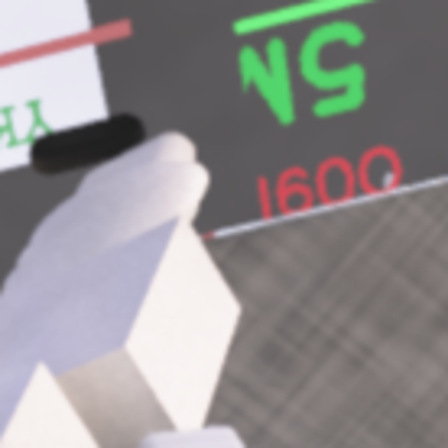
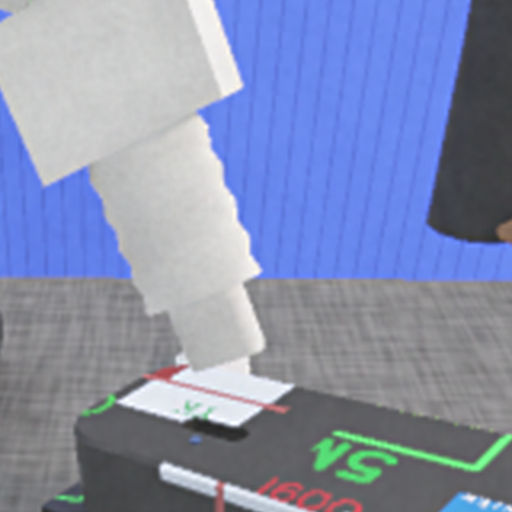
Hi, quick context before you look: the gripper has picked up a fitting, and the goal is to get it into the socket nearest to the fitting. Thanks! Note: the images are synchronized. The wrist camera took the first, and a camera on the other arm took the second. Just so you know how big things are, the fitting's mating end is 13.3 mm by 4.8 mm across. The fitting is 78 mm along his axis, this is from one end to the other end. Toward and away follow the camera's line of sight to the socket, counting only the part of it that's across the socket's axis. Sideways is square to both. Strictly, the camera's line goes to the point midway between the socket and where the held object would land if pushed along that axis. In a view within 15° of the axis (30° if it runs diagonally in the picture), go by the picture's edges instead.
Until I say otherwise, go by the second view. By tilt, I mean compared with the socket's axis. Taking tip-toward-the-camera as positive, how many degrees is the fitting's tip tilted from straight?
9 degrees

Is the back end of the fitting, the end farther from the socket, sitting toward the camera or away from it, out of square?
Away from it

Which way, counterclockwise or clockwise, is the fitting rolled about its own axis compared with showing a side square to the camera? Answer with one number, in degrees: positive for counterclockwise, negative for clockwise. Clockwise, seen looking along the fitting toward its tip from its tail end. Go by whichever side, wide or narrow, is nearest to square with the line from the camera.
-23

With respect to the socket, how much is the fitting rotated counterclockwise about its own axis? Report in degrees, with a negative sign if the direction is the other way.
20

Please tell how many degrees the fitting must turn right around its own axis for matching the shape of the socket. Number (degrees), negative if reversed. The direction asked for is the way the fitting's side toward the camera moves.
-20

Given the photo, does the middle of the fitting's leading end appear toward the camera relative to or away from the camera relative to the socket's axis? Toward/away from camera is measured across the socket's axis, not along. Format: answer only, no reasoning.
toward

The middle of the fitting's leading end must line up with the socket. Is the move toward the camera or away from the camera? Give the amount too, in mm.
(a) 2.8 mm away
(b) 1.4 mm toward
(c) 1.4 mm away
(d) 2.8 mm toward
a

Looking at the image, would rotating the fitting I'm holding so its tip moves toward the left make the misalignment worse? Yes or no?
No

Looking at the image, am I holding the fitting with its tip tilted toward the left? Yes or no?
No

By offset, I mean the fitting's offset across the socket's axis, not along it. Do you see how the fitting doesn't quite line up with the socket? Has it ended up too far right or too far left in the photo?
It's ended up too far right.

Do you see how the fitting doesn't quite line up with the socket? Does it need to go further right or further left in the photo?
It needs to go further left.
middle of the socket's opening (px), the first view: [86, 144]
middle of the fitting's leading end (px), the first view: [138, 170]
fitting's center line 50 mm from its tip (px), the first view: [17, 407]
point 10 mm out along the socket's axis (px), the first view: [96, 166]
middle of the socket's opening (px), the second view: [214, 428]
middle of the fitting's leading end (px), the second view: [228, 358]
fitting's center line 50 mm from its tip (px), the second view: [104, 49]
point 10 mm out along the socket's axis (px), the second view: [211, 376]
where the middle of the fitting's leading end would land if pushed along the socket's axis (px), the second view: [231, 434]
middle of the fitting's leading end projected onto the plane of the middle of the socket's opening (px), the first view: [121, 140]
